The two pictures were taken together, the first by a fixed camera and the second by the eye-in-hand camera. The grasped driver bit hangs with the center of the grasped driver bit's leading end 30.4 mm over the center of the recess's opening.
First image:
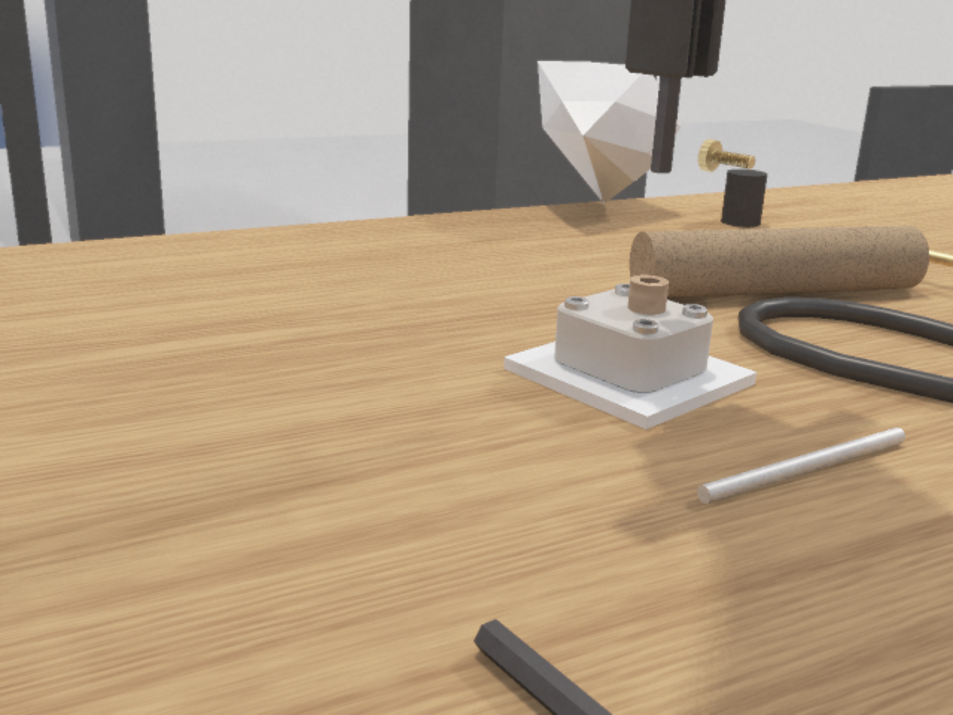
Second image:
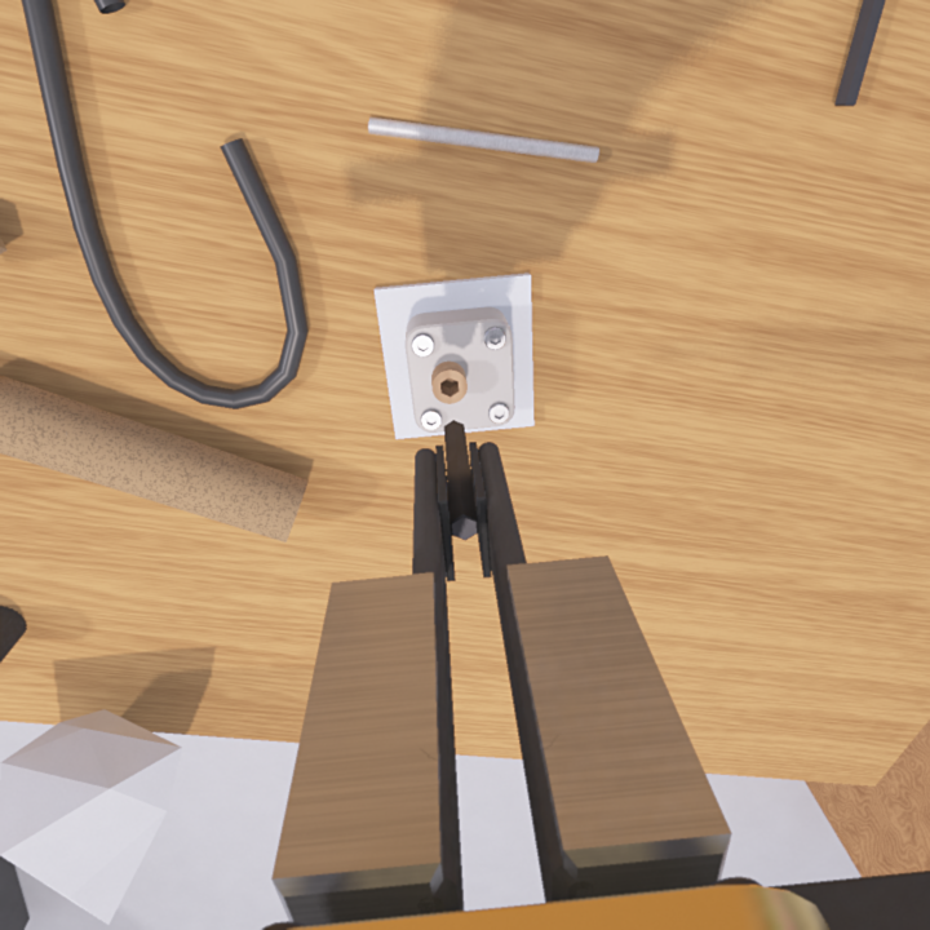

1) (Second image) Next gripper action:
It's lined up and straight, so slide it straight in.
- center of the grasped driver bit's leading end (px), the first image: x=660, y=172
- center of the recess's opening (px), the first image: x=649, y=280
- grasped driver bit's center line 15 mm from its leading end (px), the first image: x=666, y=115
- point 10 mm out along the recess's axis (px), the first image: x=653, y=245
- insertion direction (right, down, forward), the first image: [-0.04, 0.93, 0.36]
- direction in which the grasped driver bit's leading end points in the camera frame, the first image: [-0.04, 0.93, 0.36]
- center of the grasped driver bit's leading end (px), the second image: x=454, y=430
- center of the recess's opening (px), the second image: x=449, y=387
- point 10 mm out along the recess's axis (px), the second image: x=451, y=400
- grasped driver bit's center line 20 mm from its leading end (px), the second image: x=458, y=467
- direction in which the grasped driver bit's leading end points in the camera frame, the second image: [-0.05, -0.48, 0.87]
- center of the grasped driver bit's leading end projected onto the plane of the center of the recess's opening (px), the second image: x=449, y=387
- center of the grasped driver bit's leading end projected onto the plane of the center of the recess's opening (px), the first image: x=649, y=280
